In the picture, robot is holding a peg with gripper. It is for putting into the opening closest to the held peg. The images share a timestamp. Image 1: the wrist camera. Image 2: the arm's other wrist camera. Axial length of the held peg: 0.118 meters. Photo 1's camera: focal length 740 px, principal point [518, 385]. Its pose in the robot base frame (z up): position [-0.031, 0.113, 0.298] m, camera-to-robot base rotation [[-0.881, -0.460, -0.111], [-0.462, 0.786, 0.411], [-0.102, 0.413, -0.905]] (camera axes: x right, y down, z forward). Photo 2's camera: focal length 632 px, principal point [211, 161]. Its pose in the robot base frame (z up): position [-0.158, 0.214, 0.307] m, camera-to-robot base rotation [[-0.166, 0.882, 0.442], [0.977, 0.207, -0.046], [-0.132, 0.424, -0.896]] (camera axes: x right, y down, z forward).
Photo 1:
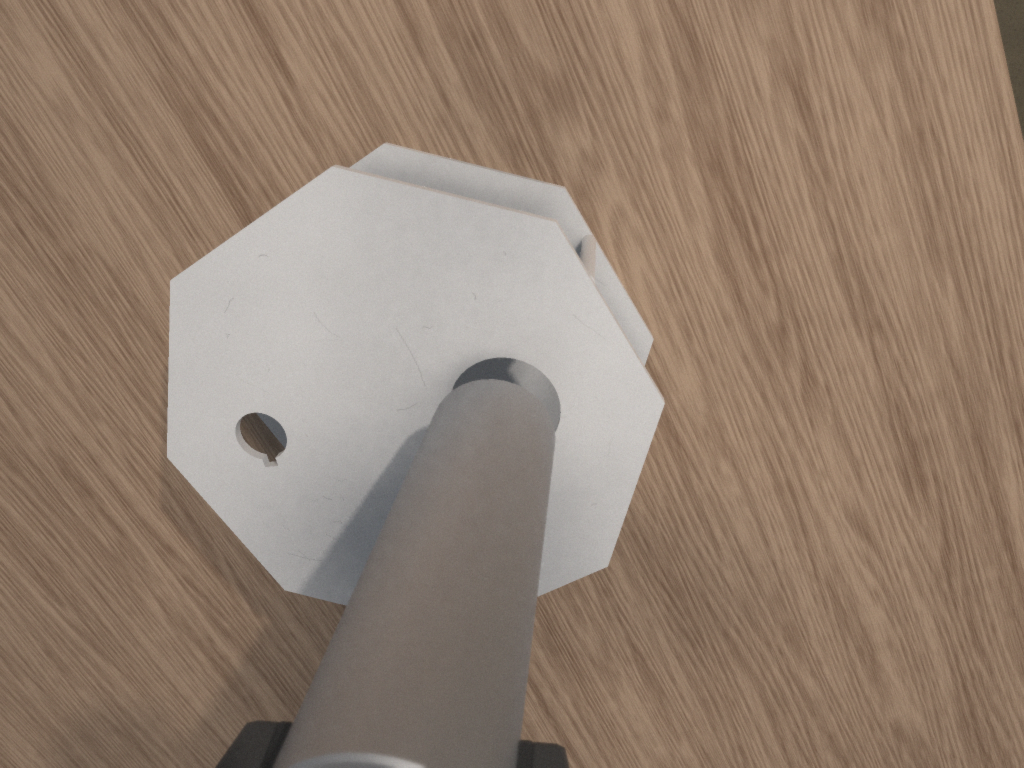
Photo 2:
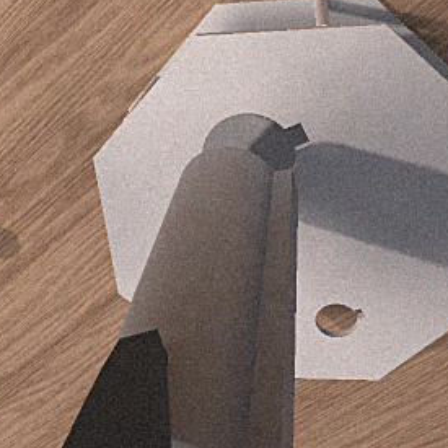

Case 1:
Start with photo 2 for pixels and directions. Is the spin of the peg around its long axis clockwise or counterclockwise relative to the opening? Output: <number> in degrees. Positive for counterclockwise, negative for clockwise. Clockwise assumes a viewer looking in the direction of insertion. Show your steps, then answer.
Across its tip, its midline runs from [175, 202] to [284, 181]
Matched to the opening, that would run from [179, 212] to [281, 171]
So it's rolled about 12° clockwise
So: -12
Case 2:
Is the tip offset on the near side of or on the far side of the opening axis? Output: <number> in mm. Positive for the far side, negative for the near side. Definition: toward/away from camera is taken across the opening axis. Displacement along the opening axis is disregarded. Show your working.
Photo 2: tip at [229, 192], opening at [248, 157]
Photo 1: tip at [493, 435], opening at [504, 409]
Let g be the gap along the axis, d the offset away from photo 2's camera, and s the offset to the right in photo 2
s ≈ -4.3 mm
In photo 2 it looks 13.0 mm out along the axis: 0.43 g + 0.9 d + 0.02 s = 13.0
In photo 1 it looks 7.7 mm out along the axis: 0.46 g - 0.21 d + 0.86 s = 7.7
Solving: g = 25.8 mm, d = 2.2 mm
So: 2.2
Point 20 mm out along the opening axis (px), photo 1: [496, 440]
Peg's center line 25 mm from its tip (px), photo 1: [480, 482]
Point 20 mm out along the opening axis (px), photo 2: [244, 181]
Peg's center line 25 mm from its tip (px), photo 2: [220, 230]
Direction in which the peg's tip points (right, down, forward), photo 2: [0.13, -0.42, 0.90]
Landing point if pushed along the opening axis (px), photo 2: [236, 160]
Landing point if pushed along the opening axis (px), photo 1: [504, 395]
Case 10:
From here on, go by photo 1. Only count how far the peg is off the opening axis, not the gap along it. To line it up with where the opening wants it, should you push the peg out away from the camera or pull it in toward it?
Push out
